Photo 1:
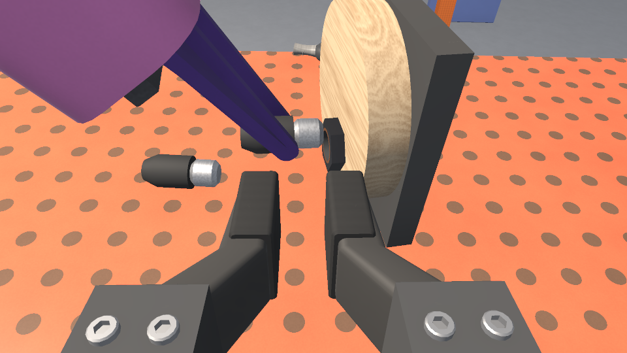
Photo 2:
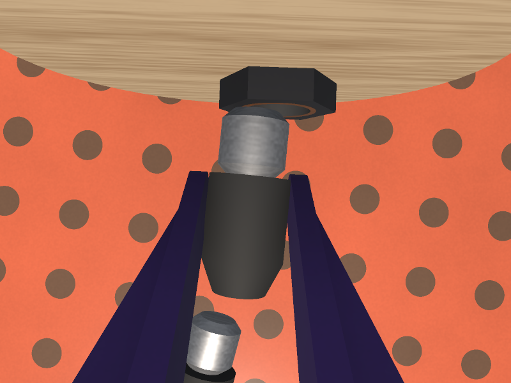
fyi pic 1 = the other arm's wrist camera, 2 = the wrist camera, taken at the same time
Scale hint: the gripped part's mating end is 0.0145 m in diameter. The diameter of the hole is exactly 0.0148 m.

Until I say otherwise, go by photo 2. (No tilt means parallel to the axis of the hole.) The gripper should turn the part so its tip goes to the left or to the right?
So the tip goes to the left.
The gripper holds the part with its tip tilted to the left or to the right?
The tip is tilted to the right.
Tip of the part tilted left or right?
Right
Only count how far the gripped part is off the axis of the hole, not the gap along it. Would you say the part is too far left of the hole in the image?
Yes
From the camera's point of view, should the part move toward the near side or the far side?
Toward the far side.
